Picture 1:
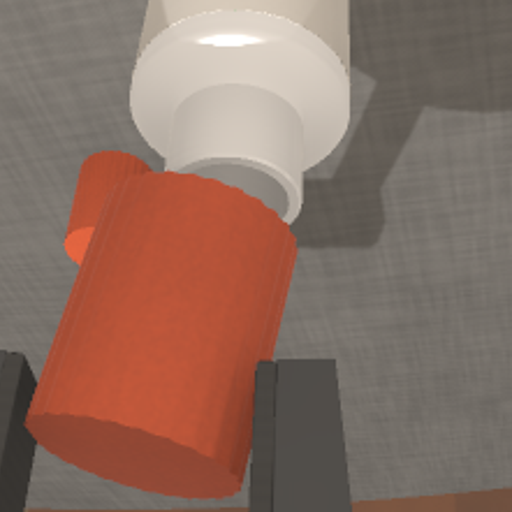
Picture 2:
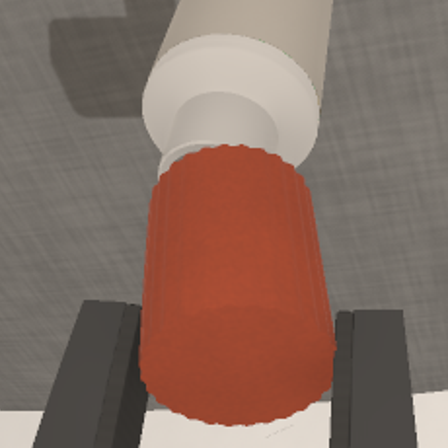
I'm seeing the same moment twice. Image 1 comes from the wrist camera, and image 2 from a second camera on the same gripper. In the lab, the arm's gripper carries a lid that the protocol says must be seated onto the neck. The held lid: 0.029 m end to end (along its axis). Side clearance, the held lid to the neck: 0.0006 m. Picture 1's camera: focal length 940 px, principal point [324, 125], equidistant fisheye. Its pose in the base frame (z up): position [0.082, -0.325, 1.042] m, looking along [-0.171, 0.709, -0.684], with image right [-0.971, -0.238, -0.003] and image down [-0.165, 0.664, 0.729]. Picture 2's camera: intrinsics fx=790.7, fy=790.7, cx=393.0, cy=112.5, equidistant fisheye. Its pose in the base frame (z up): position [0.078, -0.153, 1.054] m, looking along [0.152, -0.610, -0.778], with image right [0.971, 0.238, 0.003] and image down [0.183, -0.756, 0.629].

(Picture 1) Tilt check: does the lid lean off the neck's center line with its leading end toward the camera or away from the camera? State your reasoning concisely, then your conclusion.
If it were straight, the lid would be seen about 54° from end-on
It's seen about 60° from end-on
Its tail end leans 60 - 54 = 6° away from the camera, so its leading end points toward the camera
=> toward

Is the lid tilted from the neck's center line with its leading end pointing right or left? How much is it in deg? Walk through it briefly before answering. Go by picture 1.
Leading end at [200, 231]
20 mm back along its center line: [153, 385]
If it were straight, that would be at [184, 383]
The difference has a component of 31.7 px left
At about 9.44 px/mm, that's 31.7 / 9.44 = 3.4 mm
Its tail end leans asin(3.4 / 20) = 10° that way, so its leading end points right
=> right, 10 degrees

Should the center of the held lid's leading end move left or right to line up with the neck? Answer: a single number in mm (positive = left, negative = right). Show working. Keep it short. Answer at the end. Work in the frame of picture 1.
Leading end at [200, 231], neck at [231, 201]
Gap along the axis ≈ 4.7 mm
Pushed straight on, it lands at [203, 199]
Its miss has a component of 27.9 px left
Scale that way ≈ 8.32 px/mm
Offset = 27.9 / 8.32 = 3.4 mm
=> -3.4
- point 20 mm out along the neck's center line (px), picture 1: [219, 346]
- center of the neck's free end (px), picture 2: [213, 185]
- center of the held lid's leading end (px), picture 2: [231, 210]
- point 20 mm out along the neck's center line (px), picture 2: [189, 292]
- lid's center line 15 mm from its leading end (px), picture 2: [234, 286]
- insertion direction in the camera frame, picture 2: [0.00, -0.63, 0.78]
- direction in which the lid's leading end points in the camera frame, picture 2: [-0.18, -0.56, 0.81]
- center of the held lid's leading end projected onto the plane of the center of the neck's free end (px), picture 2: [235, 187]
